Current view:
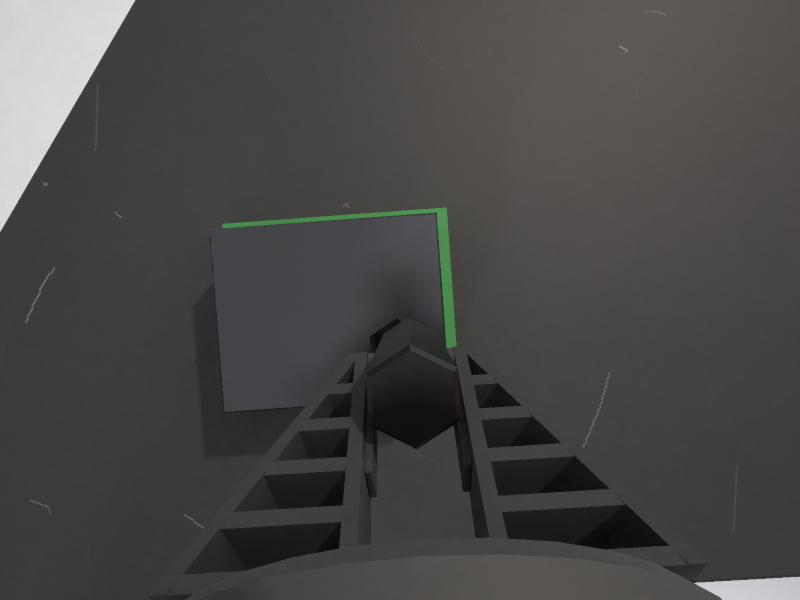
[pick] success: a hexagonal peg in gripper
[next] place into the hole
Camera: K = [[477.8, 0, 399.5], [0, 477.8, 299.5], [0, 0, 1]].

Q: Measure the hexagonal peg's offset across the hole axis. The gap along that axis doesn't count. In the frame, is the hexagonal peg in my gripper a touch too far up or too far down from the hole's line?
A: up
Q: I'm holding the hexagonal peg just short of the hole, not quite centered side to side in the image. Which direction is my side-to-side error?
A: Rightward.
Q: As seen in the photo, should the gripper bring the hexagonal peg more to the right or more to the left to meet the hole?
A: It should bring it more to the left.
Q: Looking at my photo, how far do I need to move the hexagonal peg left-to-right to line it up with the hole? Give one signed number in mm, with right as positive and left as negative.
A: -4 mm
